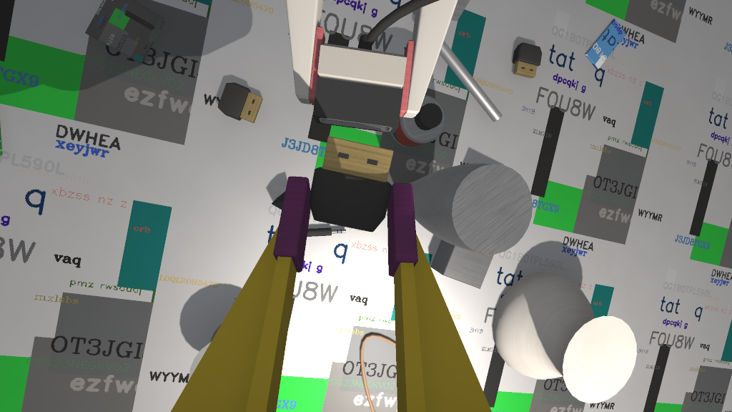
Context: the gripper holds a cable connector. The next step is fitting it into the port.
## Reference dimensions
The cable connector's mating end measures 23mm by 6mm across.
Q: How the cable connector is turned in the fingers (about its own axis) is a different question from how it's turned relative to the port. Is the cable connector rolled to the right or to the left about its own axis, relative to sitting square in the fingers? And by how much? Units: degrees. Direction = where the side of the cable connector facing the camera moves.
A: 1° left
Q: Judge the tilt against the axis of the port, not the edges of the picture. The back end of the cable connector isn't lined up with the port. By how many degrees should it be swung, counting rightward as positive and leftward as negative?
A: +5°
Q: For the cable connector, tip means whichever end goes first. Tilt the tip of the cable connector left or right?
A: Left
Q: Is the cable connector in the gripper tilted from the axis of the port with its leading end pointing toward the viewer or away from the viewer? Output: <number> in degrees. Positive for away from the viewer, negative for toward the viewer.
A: -8
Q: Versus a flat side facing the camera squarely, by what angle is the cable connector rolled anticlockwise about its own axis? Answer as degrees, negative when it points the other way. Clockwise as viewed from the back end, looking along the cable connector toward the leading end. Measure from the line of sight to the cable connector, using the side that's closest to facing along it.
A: 0
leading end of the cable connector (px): (361, 143)
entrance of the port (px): (355, 124)
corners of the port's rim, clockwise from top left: (320, 117), (390, 127), (388, 131), (322, 122)
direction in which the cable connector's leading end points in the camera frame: [0.21, -0.96, -0.17]
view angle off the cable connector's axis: 88°
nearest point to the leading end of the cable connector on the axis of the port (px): (353, 142)
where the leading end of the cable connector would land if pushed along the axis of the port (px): (363, 125)
